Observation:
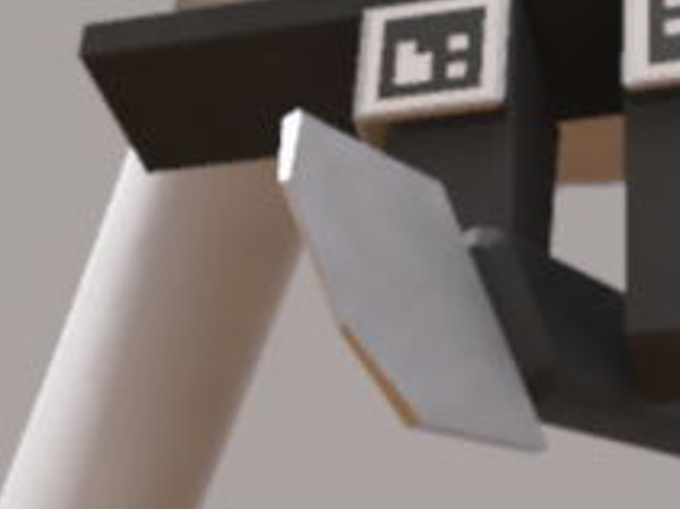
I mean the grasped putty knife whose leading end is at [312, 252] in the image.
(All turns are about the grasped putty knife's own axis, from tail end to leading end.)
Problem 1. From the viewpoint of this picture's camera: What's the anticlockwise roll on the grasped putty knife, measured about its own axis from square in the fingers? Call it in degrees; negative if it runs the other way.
19
